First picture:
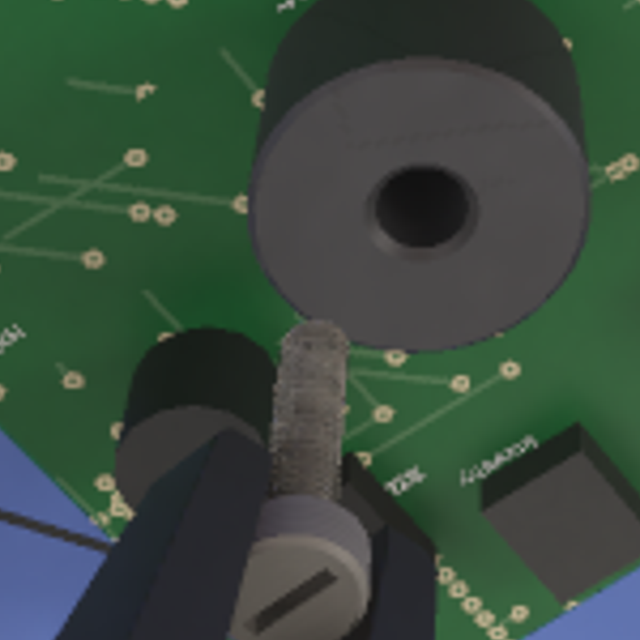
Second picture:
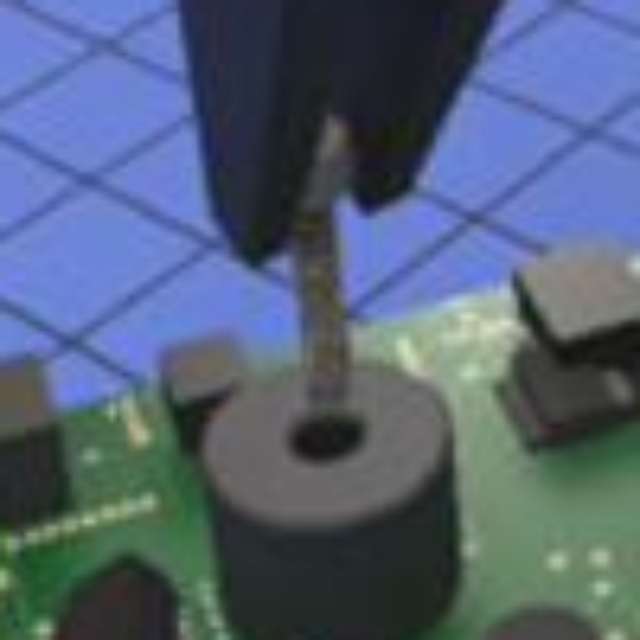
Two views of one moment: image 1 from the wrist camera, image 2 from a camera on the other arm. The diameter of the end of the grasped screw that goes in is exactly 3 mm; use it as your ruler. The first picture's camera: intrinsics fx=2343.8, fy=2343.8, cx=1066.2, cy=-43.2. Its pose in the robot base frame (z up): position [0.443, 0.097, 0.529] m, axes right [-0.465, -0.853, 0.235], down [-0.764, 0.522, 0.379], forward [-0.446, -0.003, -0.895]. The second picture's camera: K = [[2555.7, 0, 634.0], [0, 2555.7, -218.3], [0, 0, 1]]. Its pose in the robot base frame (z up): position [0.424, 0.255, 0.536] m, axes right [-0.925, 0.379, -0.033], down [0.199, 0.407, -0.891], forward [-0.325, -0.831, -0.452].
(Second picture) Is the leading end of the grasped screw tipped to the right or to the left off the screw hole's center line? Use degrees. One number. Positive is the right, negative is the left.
0

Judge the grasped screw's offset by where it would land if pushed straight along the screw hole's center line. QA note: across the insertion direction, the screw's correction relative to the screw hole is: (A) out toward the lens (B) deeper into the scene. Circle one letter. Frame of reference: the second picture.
B
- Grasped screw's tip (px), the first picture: (315, 346)
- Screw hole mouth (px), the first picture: (422, 213)
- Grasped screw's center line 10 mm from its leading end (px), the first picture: (302, 474)
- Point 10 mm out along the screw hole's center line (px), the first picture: (419, 320)
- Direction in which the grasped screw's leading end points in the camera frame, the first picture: [-0.24, -0.38, 0.89]
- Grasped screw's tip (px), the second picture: (330, 391)
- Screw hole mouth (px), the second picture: (326, 434)
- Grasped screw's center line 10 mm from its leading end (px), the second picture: (316, 258)
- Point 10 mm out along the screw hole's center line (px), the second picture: (311, 308)
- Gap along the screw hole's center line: 7.7 mm
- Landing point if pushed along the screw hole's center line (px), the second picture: (341, 488)
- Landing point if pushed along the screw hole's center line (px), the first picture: (323, 262)
